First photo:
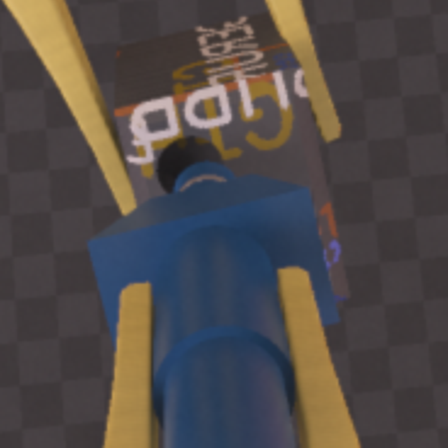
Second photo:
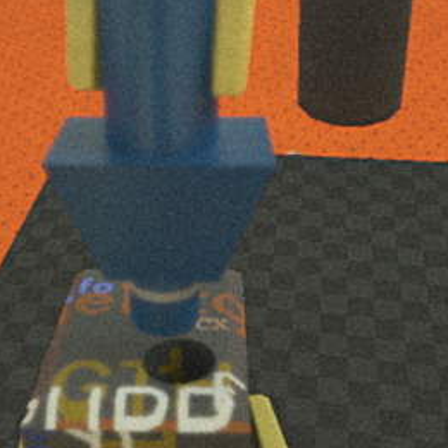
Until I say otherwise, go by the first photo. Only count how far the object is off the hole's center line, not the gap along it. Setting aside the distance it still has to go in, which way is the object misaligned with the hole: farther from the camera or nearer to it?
Farther
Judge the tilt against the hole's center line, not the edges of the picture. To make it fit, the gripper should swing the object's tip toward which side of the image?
Left
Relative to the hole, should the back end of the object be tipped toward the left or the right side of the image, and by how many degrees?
Toward the right side, 2 degrees
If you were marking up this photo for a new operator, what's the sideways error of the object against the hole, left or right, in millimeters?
Right, 1.6 mm
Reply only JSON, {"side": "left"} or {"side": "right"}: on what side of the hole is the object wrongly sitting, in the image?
{"side": "right"}
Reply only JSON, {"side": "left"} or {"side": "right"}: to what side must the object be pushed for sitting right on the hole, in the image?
{"side": "left"}
